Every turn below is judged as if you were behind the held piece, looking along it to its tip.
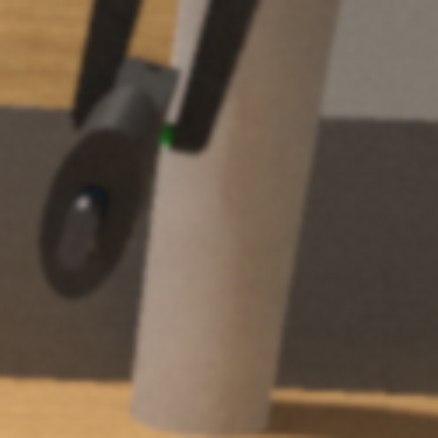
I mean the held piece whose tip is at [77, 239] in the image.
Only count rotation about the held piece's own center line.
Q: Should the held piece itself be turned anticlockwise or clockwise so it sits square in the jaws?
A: clockwise
